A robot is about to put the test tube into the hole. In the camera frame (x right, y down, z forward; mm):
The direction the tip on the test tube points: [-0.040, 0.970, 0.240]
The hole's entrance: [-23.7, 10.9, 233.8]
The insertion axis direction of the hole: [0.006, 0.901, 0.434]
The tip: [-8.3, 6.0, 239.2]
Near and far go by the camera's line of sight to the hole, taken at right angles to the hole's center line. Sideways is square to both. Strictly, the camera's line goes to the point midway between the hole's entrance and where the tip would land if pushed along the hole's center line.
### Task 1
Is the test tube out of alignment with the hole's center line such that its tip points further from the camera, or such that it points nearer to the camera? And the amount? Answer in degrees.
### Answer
12° nearer

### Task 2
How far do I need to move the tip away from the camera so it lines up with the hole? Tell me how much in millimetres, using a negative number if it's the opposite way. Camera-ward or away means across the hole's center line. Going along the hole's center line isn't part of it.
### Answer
-6

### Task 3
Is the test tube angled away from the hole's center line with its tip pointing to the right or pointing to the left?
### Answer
left

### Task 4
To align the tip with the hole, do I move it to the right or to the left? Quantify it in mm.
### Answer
16 mm left
